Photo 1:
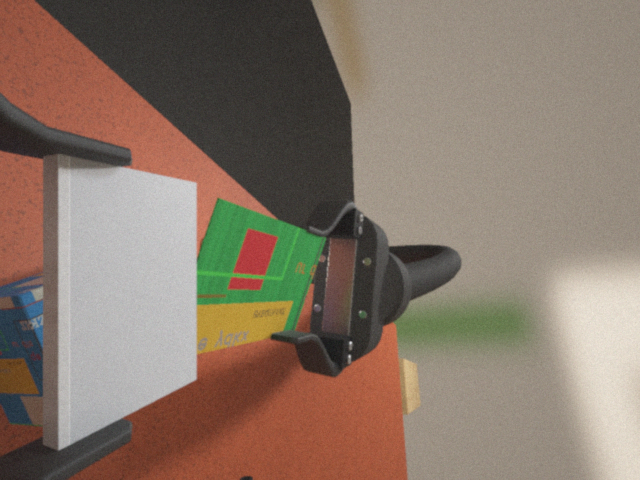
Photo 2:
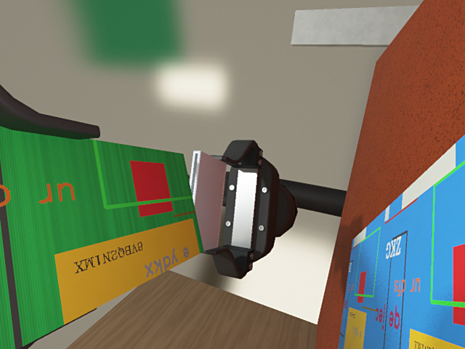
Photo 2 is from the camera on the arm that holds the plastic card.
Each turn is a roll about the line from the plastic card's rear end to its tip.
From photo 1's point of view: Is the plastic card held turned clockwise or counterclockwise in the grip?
clockwise
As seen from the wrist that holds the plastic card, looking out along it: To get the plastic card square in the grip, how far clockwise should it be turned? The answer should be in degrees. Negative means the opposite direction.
15
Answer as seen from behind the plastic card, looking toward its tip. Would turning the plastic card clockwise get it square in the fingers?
yes
